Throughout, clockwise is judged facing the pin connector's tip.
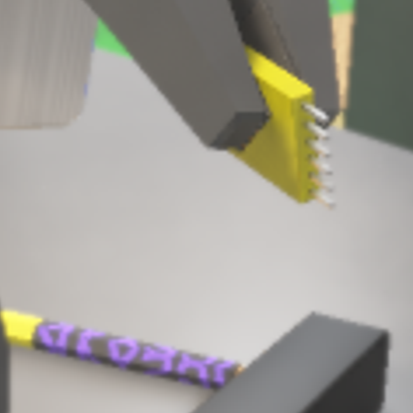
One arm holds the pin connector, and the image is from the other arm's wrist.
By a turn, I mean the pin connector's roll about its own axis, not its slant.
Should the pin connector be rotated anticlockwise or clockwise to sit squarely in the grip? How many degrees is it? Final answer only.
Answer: 21° clockwise
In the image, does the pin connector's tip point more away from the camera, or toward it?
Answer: Toward
